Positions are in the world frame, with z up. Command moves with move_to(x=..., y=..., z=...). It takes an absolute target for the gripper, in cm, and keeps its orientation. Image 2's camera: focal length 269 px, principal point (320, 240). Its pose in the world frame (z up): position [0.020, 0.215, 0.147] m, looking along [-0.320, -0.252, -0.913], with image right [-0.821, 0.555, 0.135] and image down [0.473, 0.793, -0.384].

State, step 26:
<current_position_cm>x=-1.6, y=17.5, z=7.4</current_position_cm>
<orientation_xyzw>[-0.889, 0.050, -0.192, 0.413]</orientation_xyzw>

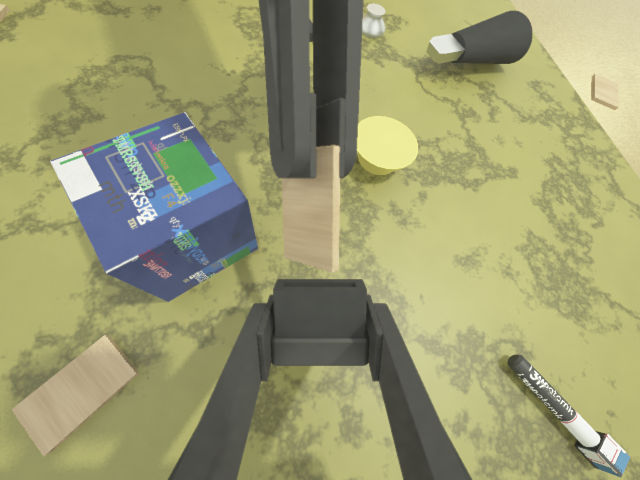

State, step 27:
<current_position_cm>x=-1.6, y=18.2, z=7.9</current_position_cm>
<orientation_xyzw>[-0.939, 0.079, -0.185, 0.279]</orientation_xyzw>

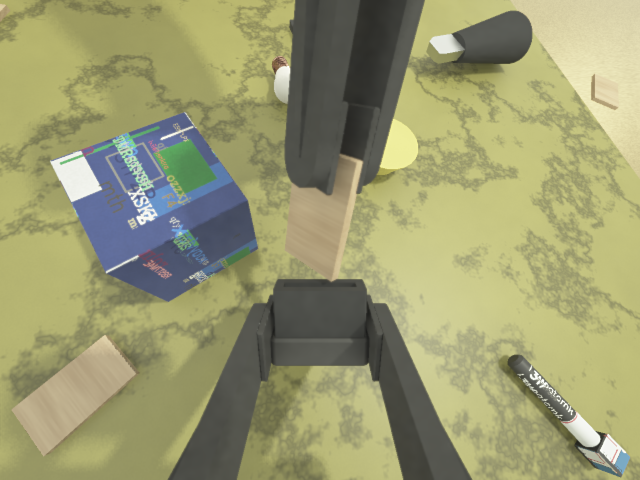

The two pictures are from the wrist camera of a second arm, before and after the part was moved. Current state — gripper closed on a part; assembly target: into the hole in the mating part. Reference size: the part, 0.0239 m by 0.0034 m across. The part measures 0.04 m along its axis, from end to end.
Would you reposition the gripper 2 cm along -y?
move_to(x=-1.6, y=16.2, z=7.9)

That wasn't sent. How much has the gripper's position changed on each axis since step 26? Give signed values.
x=0.0, y=0.7, z=0.5
